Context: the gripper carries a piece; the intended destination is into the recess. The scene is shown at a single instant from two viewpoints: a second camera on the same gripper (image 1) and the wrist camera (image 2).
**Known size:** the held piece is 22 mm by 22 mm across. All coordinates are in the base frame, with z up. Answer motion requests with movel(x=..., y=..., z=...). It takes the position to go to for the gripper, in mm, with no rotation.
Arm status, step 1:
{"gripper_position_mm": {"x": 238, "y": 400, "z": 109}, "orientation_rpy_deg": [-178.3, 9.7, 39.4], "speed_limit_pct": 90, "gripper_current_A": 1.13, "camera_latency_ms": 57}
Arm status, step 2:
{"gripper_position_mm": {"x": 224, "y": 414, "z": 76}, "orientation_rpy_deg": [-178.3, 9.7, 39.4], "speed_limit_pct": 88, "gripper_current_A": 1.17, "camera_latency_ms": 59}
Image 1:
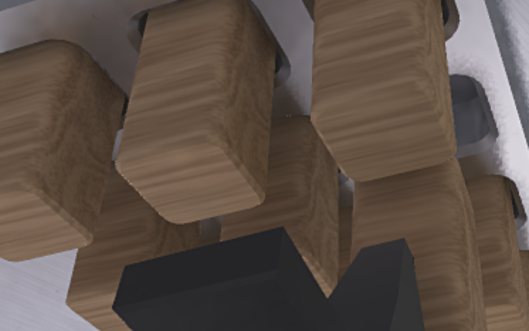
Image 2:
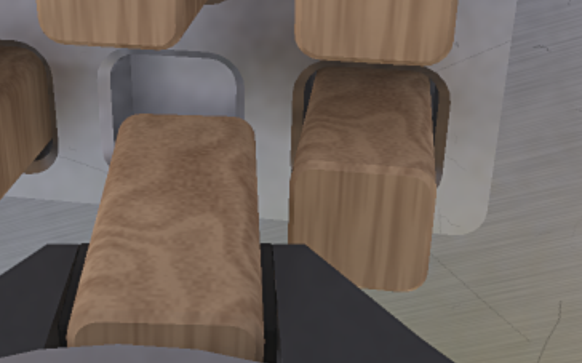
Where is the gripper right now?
{"x": 224, "y": 414, "z": 76}
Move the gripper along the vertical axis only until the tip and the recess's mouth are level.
movel(x=224, y=414, z=49)
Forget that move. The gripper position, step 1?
{"x": 238, "y": 400, "z": 109}
